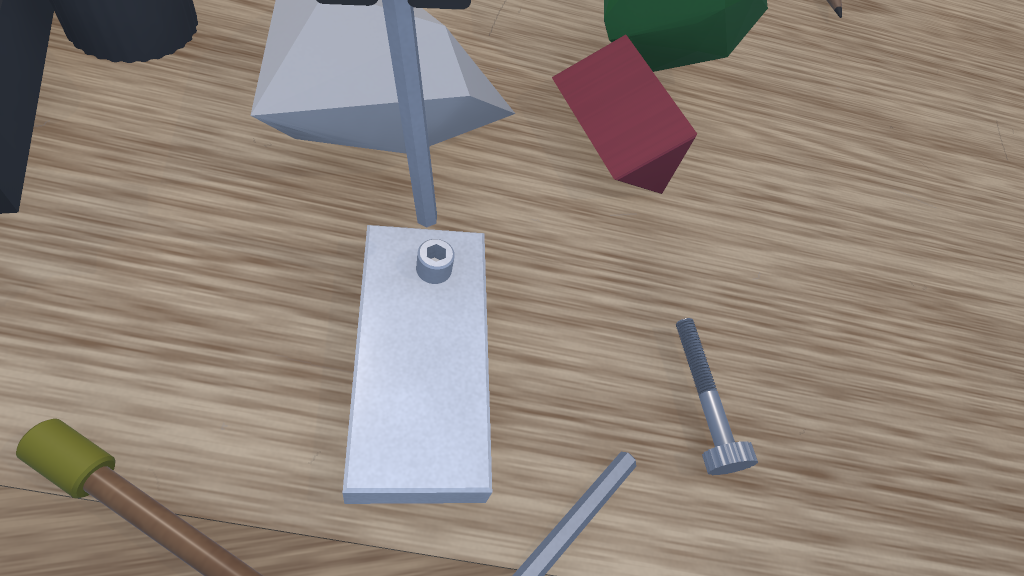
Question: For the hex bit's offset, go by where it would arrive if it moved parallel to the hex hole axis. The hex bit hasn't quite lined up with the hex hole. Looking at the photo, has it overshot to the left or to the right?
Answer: It has overshot to the left.
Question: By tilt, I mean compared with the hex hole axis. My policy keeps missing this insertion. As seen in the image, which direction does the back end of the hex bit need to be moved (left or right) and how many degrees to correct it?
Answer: Right, 8.7 degrees
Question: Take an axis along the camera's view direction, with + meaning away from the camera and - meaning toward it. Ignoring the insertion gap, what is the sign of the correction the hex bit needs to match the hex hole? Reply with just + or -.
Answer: -
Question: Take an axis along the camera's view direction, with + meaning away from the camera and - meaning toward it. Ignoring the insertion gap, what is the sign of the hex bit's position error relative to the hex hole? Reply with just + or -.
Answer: +
